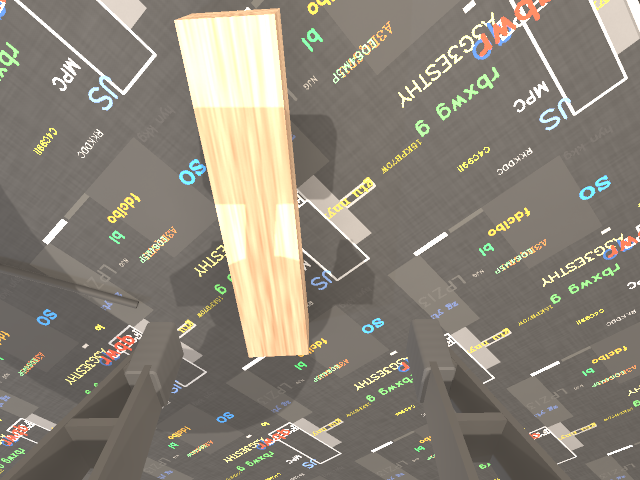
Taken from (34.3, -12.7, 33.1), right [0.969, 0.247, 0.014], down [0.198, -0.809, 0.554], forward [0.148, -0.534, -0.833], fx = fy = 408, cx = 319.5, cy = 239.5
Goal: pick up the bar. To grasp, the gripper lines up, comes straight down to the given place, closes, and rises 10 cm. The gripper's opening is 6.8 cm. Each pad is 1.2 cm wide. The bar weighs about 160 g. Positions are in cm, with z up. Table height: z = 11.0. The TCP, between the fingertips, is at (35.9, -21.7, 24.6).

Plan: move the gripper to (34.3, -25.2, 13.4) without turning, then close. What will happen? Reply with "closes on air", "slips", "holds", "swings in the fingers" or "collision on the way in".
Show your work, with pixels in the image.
Open fingertips: (200, 225) and (321, 224)
Their height above the table: 2.4 cm
Way in: clear.
The fingers overlap it by 0.6 cm from their tips.
Width at the pads: 4.1 cm
Once gripped, the pads press on it head-on.
Weight: about 160 g
Center of mass: (261, 215), 0.2 cm horizontally from the middle of where it's gripped
The pads can hold that.
Answer: holds
